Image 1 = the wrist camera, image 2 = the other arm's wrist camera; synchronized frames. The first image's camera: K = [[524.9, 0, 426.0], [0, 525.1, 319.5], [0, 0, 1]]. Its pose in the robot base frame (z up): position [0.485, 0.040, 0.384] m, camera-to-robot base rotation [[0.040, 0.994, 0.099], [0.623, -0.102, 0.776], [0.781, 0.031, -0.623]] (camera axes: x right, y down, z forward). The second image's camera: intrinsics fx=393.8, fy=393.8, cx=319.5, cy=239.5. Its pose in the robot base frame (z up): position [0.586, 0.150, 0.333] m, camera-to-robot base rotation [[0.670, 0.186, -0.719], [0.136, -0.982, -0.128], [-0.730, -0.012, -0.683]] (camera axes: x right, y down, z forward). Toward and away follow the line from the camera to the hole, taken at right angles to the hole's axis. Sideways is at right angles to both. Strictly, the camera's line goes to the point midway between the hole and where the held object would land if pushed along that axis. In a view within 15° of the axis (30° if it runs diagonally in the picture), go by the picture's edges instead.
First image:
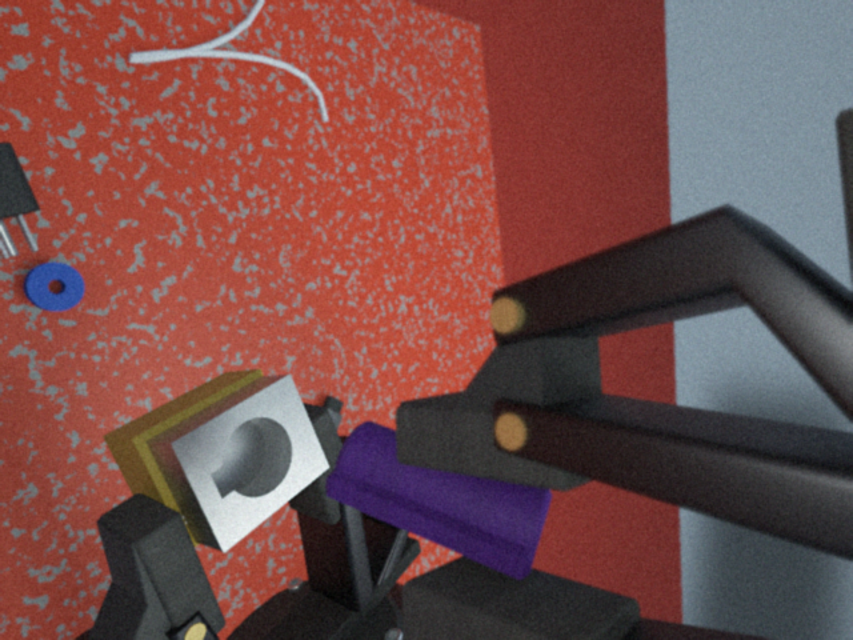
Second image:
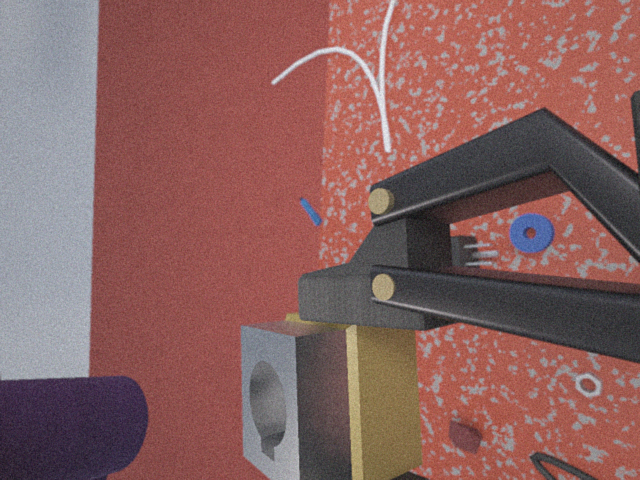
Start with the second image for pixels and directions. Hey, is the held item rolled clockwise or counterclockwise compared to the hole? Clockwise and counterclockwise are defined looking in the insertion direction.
Clockwise
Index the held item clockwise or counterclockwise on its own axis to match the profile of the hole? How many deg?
Counterclockwise, 9.1°
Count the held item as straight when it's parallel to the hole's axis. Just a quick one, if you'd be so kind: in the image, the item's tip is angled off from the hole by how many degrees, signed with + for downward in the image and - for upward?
+2.7°
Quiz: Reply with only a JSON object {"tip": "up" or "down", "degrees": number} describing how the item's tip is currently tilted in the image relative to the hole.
{"tip": "down", "degrees": 2.7}
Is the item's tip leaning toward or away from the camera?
It's leaning away from the camera.
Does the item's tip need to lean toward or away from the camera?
It needs to lean toward the camera.
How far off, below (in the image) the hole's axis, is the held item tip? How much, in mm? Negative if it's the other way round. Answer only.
-3
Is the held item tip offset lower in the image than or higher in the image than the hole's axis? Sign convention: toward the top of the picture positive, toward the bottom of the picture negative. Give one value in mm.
3
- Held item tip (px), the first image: (351, 457)
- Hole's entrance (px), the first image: (259, 456)
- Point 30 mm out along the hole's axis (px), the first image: (349, 466)
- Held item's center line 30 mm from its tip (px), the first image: (503, 518)
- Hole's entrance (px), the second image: (266, 402)
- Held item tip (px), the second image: (120, 421)
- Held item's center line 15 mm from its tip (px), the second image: (27, 435)
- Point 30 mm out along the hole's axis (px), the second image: (106, 441)
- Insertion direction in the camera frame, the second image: [0.82, 0.02, 0.57]
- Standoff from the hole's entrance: 28 mm
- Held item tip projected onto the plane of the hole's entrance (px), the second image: (266, 389)
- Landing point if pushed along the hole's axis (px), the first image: (268, 450)
